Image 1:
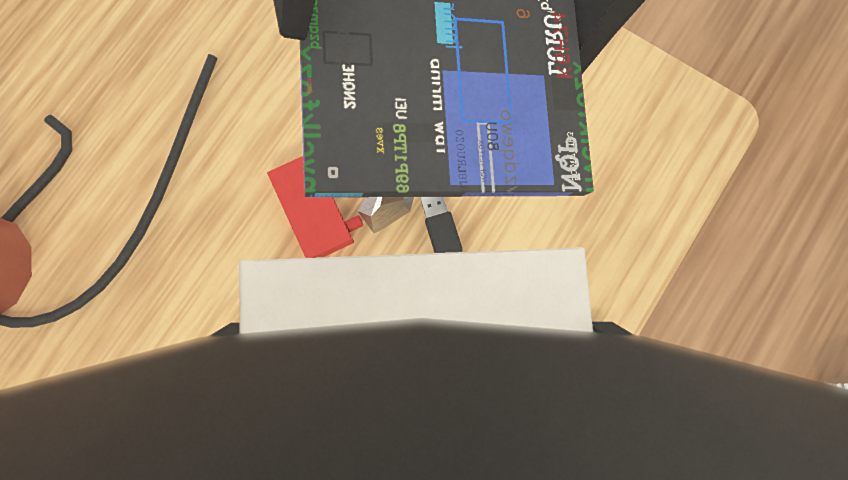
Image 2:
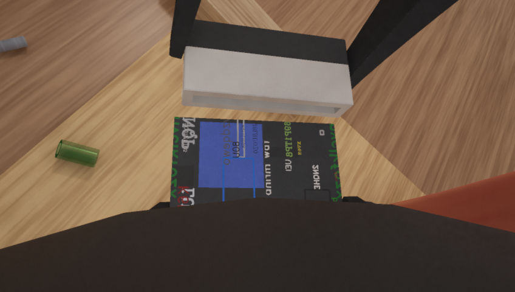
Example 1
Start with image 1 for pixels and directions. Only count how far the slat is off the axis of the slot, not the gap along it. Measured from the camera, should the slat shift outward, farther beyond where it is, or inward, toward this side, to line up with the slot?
Outward
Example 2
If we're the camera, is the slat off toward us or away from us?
toward us
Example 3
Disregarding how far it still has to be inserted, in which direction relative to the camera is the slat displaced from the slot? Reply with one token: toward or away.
toward
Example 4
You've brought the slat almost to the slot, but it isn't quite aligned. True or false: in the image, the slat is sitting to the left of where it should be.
False
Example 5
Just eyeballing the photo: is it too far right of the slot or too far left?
It's too far right.
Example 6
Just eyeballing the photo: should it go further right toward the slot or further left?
It should go further left.
